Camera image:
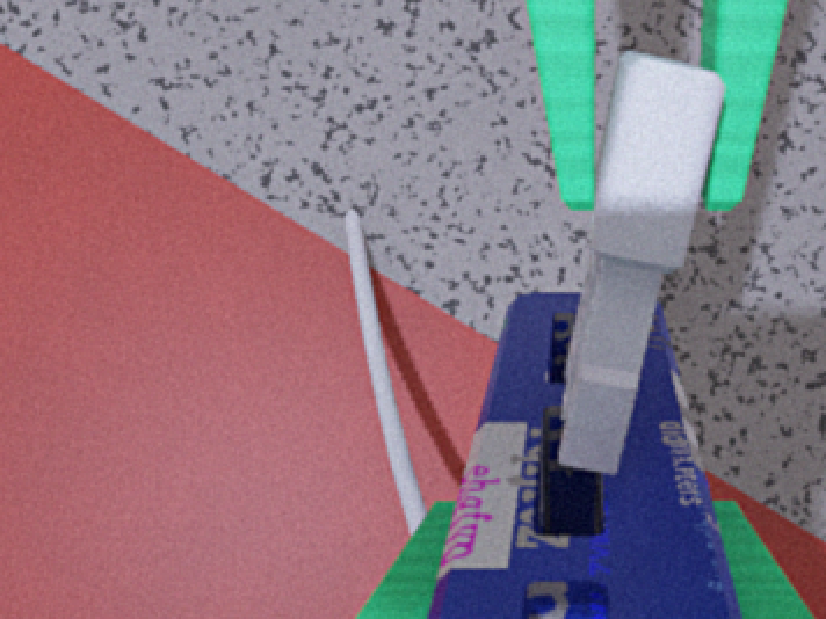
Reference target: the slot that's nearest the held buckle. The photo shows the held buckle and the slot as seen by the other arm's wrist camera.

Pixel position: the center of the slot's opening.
x=570, y=462

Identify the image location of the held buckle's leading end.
x=587, y=417

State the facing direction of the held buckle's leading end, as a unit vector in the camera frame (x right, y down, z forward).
[-0.20, 0.94, 0.28]

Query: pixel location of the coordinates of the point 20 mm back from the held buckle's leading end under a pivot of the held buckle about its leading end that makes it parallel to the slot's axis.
x=587, y=251

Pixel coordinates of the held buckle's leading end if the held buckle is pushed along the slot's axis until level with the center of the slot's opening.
x=587, y=434

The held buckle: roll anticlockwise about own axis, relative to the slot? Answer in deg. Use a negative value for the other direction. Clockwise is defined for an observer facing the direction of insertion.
0

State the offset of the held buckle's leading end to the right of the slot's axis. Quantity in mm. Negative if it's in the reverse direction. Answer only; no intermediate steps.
2.0

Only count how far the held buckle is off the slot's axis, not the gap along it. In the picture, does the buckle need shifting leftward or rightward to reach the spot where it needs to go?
It needs shifting leftward.

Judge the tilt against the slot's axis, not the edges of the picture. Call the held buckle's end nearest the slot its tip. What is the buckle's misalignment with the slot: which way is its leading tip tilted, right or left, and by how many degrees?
Left, 12 degrees

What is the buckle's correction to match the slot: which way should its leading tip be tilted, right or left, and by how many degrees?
Right, 12 degrees

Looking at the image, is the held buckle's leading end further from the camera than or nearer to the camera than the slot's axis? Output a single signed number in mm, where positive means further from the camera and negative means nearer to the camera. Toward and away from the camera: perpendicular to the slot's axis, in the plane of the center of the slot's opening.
7.7

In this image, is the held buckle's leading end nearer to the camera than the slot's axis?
No
